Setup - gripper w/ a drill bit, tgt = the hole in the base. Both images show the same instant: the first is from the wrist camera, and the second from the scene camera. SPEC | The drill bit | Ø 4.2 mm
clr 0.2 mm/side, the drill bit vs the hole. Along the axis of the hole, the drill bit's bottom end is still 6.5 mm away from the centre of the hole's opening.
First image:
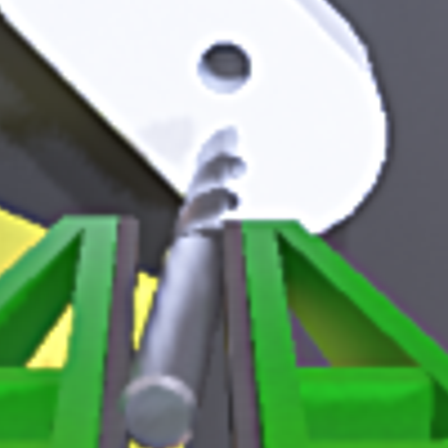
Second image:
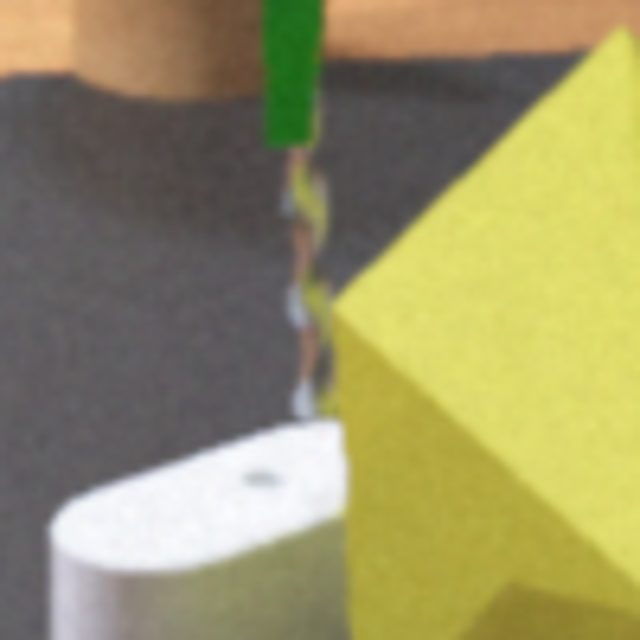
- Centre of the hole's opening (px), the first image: (224, 69)
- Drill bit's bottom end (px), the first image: (225, 149)
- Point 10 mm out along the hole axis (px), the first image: (223, 100)
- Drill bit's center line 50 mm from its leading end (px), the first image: (174, 348)
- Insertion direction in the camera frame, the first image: [0.03, -0.34, 0.94]
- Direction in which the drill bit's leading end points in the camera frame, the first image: [0.08, -0.29, 0.95]
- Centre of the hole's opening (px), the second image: (264, 478)
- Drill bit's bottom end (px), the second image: (317, 416)
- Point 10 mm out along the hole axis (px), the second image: (265, 382)
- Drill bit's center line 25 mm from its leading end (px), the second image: (303, 176)
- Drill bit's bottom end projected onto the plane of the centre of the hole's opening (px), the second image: (316, 479)
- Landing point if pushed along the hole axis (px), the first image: (225, 127)

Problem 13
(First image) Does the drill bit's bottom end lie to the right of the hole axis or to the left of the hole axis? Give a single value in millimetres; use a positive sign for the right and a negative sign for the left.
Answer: 0.2

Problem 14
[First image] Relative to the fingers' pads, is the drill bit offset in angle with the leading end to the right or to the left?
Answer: Right

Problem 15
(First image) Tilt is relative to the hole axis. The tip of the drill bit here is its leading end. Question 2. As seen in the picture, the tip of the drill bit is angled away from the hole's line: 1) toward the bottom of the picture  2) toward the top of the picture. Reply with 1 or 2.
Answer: 1

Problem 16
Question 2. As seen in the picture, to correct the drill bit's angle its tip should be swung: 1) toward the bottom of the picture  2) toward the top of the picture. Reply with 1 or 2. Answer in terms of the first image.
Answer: 2

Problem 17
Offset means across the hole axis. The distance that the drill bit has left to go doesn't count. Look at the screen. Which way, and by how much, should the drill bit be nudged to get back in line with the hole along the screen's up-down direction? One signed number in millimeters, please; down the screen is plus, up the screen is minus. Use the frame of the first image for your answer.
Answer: -5.0 mm

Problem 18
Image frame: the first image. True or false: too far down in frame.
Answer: True

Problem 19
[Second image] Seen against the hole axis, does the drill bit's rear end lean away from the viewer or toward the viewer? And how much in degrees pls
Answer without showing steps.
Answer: Toward, 3 degrees
